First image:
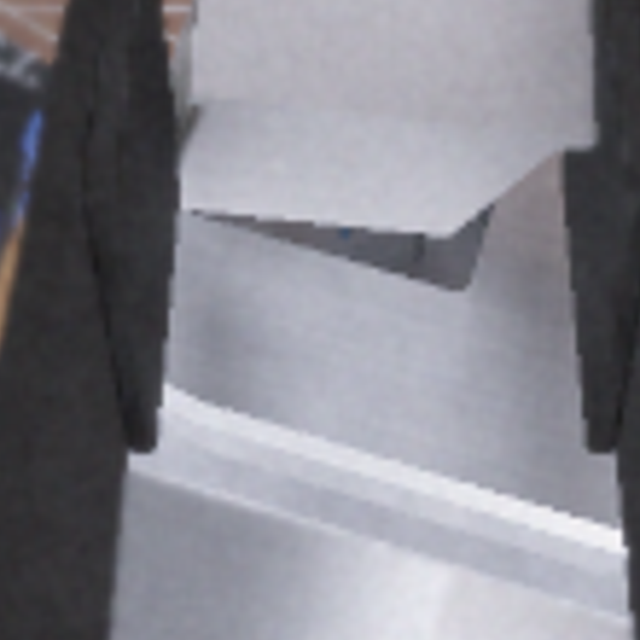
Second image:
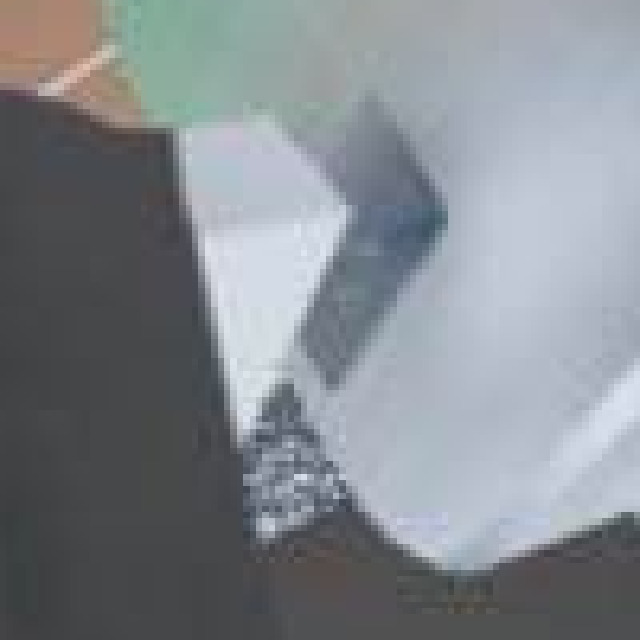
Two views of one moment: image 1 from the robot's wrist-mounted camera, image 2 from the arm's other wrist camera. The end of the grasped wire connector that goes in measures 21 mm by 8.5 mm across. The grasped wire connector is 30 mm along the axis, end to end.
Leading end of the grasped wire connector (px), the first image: [312, 163]
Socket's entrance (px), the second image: [350, 251]
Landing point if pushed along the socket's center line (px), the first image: [315, 185]
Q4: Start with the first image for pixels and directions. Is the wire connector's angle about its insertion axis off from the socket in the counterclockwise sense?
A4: Yes.
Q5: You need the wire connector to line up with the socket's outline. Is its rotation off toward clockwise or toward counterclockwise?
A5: It's off toward counterclockwise.
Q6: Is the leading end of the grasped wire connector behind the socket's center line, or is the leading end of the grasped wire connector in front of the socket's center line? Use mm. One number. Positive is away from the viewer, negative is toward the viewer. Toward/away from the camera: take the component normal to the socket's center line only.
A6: 1.0
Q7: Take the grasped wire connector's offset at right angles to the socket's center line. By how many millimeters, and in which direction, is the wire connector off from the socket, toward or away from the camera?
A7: 1.0 mm away from the camera
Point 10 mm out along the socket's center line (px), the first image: [340, 157]
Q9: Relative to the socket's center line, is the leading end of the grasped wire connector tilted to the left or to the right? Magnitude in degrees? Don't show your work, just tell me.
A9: Left, 11°
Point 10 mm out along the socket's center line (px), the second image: [197, 302]
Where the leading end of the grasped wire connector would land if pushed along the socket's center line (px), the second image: [337, 267]
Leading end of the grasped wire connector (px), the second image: [250, 297]
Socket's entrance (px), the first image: [342, 196]
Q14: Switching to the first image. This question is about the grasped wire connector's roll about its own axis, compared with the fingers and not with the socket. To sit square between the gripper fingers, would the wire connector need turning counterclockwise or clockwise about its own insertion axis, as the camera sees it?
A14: Counterclockwise
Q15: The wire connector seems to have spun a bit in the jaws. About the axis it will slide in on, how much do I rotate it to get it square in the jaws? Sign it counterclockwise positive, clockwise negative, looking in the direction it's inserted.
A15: 4°
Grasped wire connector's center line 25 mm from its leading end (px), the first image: [384, 64]
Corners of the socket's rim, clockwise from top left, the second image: [371, 82], [452, 218], [331, 398], [265, 278]
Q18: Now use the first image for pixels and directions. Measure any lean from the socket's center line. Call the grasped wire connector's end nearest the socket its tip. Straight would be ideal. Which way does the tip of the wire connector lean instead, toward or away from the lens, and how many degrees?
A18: Away from the lens, 4°
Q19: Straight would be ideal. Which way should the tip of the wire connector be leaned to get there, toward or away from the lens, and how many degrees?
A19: Toward the lens, 4°
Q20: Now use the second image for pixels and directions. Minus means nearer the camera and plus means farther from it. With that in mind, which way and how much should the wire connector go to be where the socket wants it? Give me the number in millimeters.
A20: -2.1 mm
